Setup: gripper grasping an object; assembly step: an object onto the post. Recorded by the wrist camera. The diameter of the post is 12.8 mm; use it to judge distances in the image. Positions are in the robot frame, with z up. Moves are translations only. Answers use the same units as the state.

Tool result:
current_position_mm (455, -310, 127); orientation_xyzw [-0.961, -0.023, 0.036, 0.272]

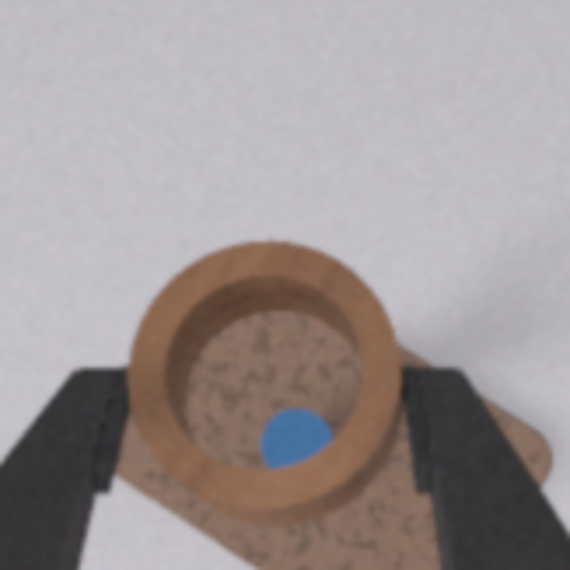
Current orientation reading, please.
[-0.961, -0.023, 0.036, 0.272]
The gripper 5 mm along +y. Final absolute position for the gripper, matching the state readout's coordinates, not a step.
(455, -305, 127)
